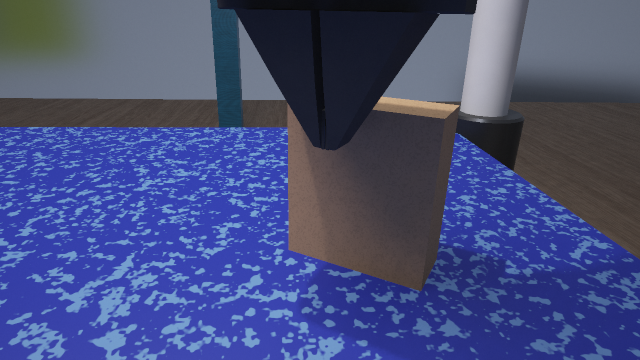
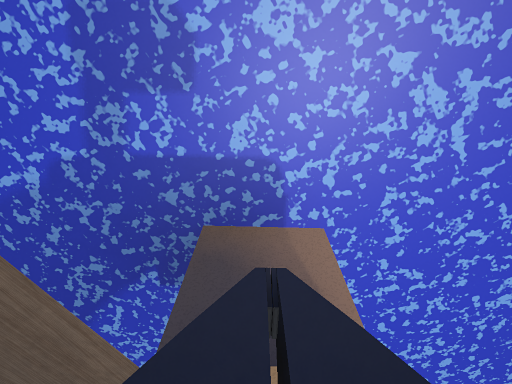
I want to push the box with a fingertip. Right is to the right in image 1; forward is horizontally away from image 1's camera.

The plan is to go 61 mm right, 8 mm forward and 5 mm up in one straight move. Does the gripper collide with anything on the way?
Yes
